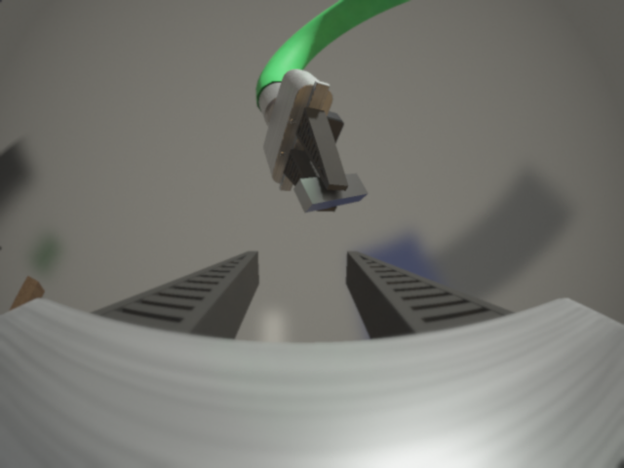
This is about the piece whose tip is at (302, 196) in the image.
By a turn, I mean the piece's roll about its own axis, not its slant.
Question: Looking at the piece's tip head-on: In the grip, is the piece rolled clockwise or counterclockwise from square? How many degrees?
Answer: 16° clockwise
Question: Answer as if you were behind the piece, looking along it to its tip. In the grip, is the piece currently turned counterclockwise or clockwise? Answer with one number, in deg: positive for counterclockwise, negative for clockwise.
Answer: 16
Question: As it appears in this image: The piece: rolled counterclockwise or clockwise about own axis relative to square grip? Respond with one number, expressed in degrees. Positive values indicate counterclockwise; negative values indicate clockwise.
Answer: -16
